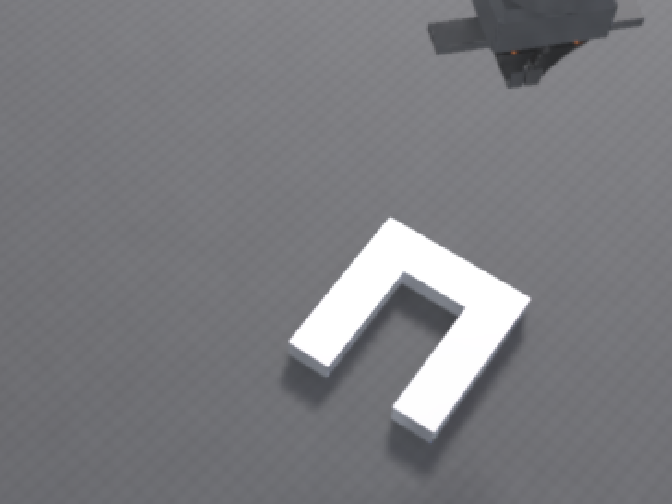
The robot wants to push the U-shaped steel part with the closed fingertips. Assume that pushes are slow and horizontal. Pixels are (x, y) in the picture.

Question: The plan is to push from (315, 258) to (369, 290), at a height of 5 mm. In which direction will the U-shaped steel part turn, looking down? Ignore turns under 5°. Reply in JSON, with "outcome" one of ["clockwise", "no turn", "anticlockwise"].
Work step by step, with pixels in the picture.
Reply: In the picture, it goes mostly right.
The center of mass is at (416, 318).
The push's line passes through the center of mass.
Pushing right, through the center of mass, slides it with almost no turn.
Answer: {"outcome": "no turn"}
